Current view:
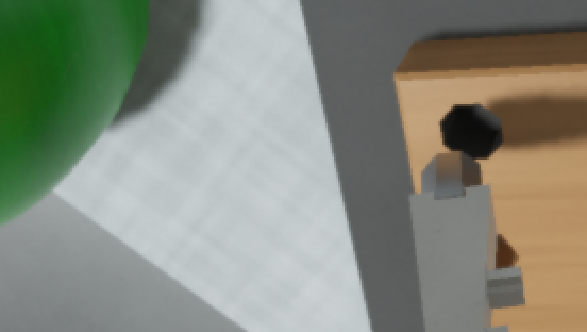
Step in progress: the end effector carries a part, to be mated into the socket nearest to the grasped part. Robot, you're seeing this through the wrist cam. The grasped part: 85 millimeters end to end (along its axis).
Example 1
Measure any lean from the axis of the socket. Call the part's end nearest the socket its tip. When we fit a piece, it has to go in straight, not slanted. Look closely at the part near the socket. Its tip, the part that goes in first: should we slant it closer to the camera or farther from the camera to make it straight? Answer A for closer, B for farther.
A
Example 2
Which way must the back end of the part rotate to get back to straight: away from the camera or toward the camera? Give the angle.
Away from the camera, 4°
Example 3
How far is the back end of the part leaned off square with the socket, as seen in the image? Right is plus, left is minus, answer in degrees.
12°
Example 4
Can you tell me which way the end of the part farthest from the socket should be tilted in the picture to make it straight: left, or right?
Left
